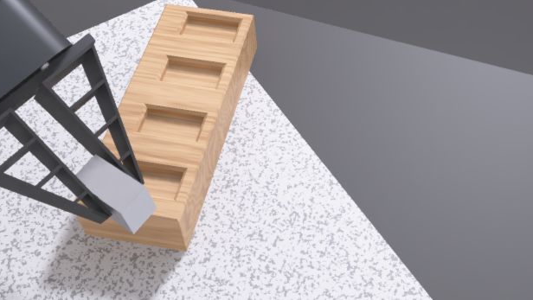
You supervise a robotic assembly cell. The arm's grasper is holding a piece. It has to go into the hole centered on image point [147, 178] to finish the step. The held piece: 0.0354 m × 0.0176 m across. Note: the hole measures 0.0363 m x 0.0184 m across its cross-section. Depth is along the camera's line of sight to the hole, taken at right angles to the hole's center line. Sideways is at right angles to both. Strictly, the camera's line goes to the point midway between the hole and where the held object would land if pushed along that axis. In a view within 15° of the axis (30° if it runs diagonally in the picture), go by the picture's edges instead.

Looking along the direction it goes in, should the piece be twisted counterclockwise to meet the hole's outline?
Yes.
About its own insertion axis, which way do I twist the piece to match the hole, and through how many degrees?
Counterclockwise, through 25 degrees.
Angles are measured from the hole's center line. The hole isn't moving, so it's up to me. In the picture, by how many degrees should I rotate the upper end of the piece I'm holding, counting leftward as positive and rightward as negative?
-6°
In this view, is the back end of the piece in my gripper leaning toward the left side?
Yes
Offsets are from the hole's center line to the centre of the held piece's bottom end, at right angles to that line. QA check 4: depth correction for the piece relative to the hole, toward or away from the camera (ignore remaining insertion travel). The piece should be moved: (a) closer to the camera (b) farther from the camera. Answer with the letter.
b
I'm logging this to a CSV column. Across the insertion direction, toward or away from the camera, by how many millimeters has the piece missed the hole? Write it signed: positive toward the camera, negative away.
25
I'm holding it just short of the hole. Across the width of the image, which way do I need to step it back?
To the right.
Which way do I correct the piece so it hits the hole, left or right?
right
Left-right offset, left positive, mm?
17 mm
